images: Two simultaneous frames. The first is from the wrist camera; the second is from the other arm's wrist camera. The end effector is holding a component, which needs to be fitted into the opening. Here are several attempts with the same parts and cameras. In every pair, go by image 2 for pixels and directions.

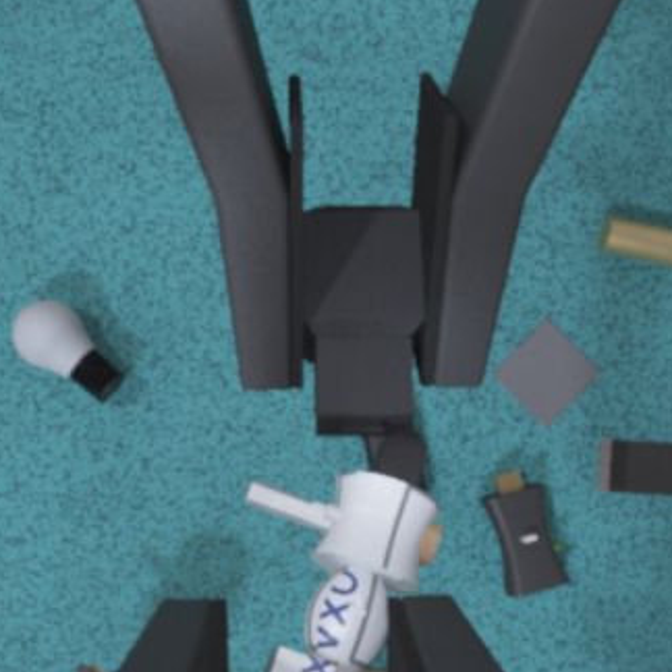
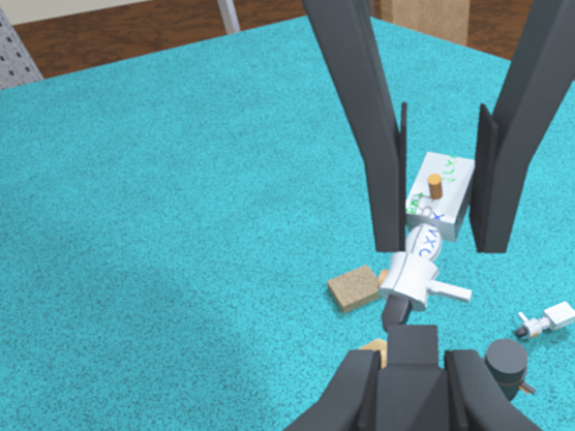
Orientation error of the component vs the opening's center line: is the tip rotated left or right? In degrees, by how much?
Left, 19 degrees
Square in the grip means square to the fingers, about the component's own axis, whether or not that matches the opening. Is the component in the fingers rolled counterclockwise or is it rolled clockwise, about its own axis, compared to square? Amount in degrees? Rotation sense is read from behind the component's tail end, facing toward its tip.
Clockwise, 9 degrees
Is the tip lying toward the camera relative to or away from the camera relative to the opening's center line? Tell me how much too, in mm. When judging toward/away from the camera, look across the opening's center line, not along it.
Away, 1 mm

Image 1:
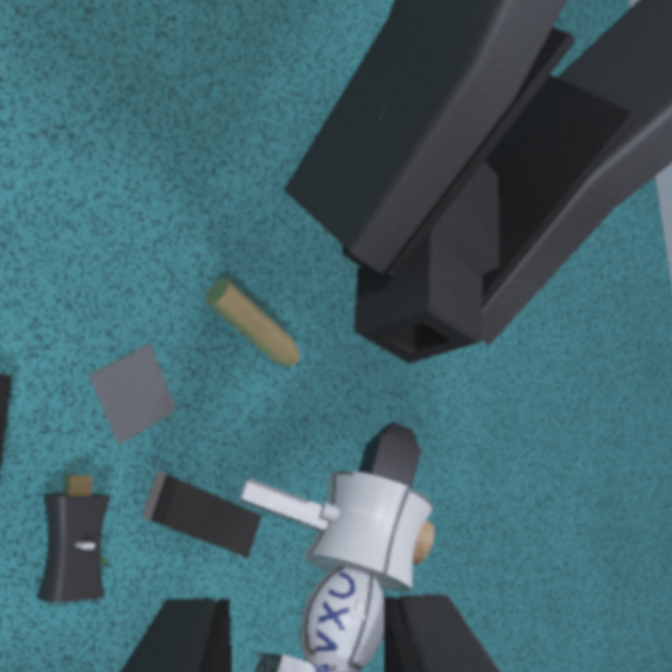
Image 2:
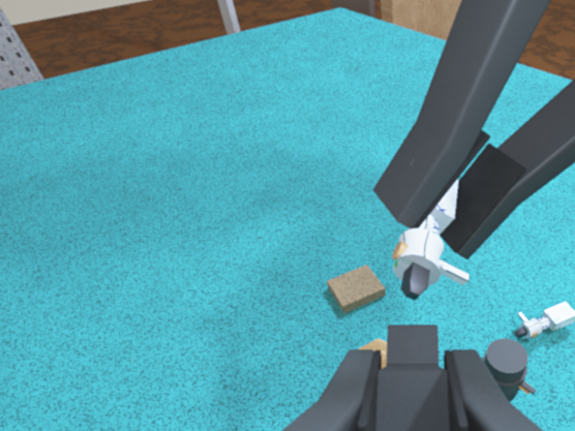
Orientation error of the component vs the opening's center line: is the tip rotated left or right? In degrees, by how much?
Left, 8 degrees
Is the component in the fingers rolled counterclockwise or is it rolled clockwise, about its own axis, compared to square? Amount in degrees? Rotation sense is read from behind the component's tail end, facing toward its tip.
Clockwise, 18 degrees
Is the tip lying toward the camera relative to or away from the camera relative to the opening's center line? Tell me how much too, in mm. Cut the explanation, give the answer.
Away, 2 mm

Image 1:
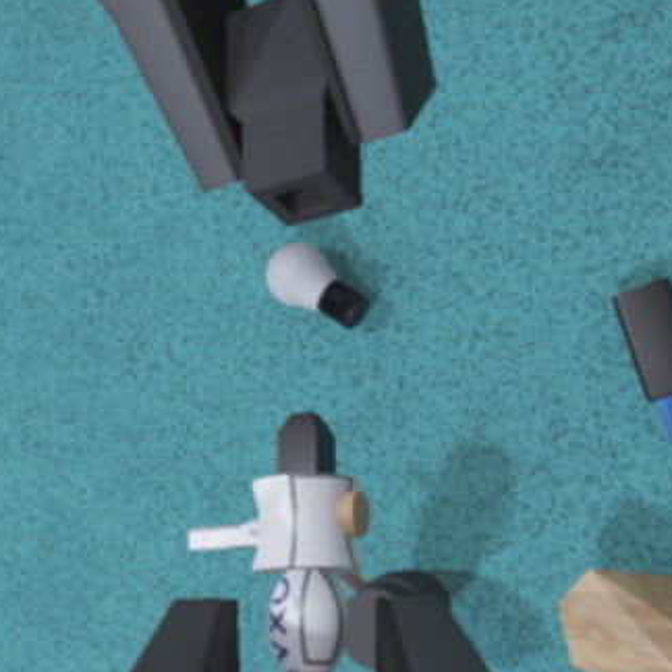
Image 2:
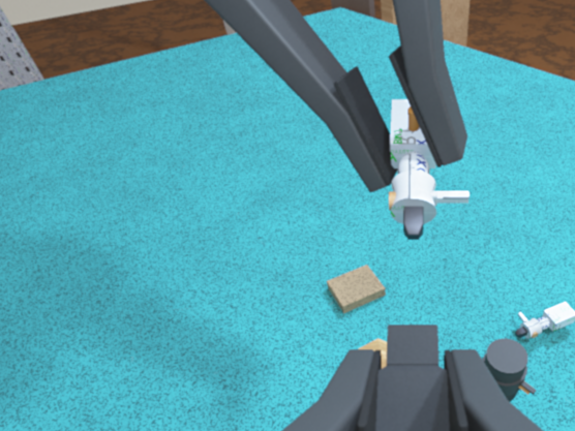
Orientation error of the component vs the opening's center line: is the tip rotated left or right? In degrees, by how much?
0 degrees
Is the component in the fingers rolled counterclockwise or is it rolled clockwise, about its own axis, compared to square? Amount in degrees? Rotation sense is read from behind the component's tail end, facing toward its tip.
Counterclockwise, 27 degrees
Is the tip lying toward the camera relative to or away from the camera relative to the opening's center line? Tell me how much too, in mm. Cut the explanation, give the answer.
0 mm

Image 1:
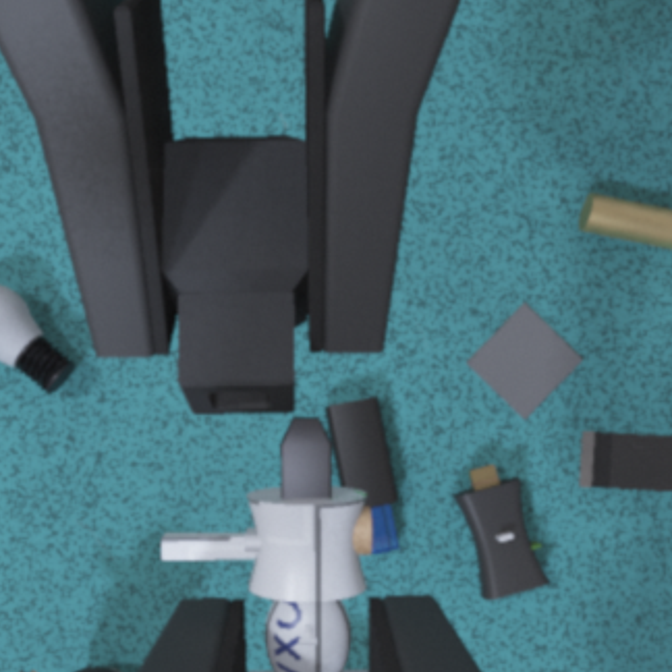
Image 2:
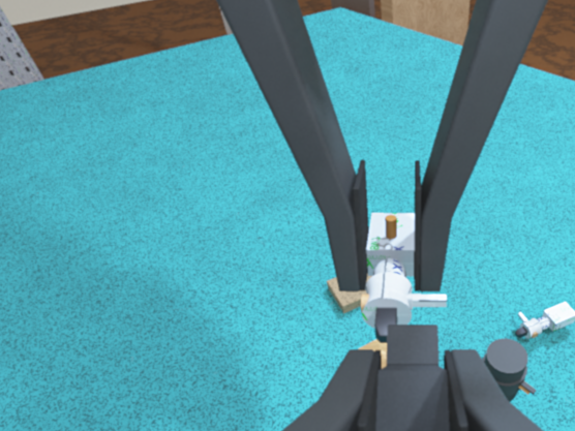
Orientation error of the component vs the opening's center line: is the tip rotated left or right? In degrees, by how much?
Left, 1 degree
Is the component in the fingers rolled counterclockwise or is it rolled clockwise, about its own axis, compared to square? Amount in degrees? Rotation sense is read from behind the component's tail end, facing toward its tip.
0 degrees
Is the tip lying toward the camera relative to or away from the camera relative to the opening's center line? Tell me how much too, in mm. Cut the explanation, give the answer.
Away, 5 mm

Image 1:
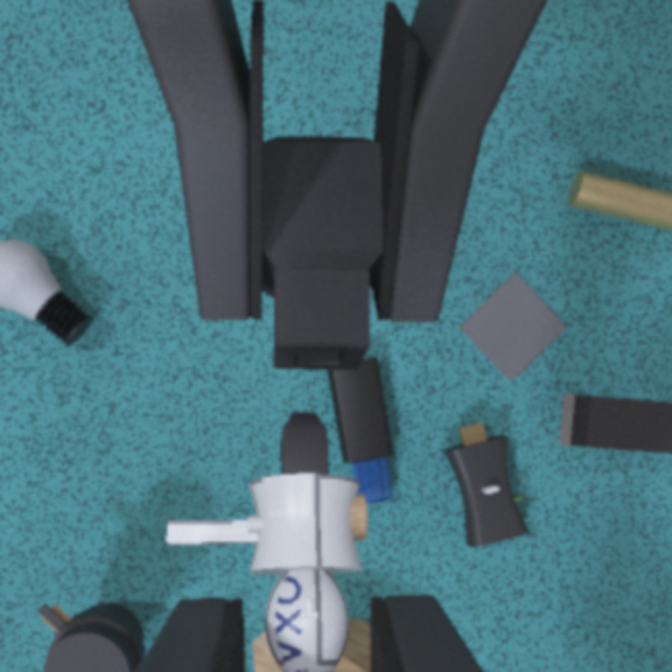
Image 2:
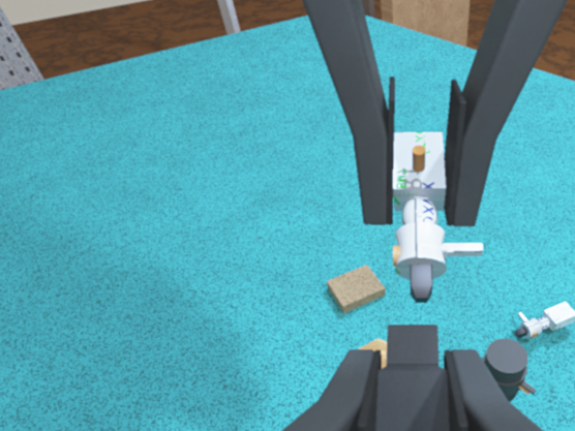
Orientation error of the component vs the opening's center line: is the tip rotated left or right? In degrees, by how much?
Right, 1 degree
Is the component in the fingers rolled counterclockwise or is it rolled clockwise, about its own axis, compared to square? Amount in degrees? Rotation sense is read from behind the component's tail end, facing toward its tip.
Clockwise, 3 degrees
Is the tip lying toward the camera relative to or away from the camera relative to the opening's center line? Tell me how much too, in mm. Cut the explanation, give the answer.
Toward, 2 mm
